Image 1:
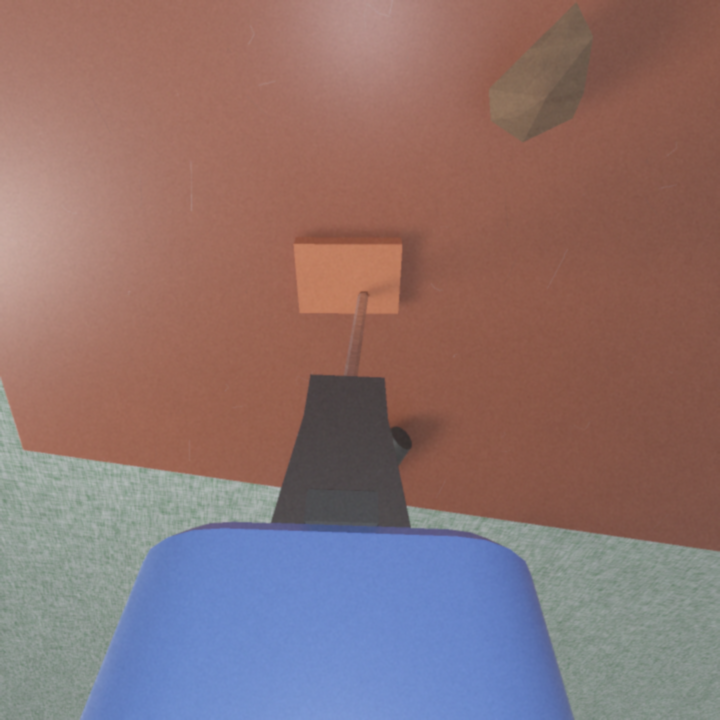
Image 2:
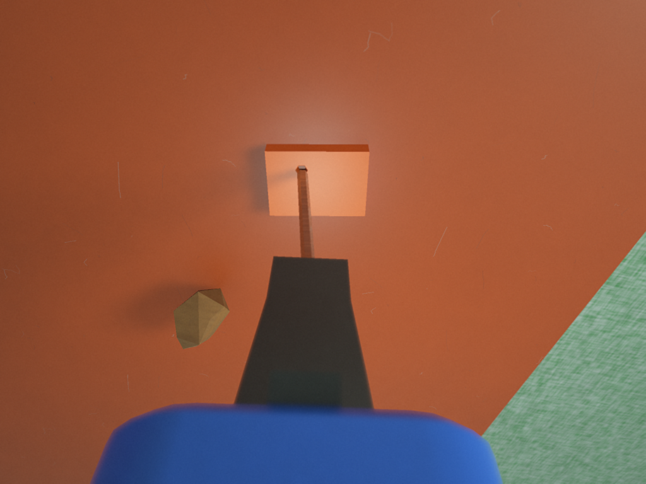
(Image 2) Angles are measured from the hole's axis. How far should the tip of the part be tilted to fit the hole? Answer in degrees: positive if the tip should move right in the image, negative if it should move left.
+4°
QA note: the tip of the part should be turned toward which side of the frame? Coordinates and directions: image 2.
Right
